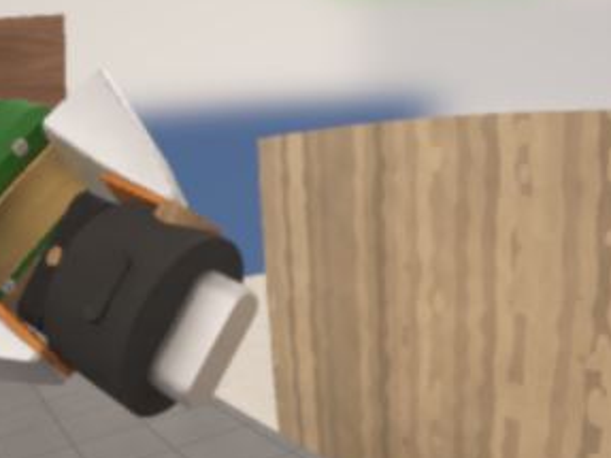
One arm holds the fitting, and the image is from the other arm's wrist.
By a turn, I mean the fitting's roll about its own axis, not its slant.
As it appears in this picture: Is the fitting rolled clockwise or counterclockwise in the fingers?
counterclockwise

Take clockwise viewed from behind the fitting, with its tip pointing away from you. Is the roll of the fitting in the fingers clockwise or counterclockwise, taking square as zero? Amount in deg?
13.9 degrees clockwise

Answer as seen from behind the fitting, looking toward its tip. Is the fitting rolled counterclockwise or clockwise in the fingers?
clockwise

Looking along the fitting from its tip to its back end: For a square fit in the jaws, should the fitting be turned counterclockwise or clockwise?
clockwise
